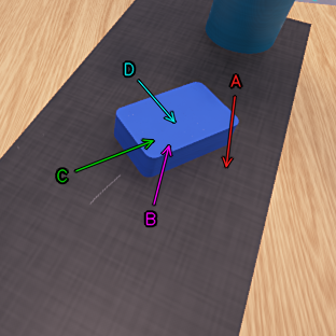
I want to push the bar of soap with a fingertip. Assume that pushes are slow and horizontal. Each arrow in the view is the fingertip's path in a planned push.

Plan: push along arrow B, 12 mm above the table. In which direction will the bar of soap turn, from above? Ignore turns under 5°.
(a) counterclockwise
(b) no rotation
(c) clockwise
c
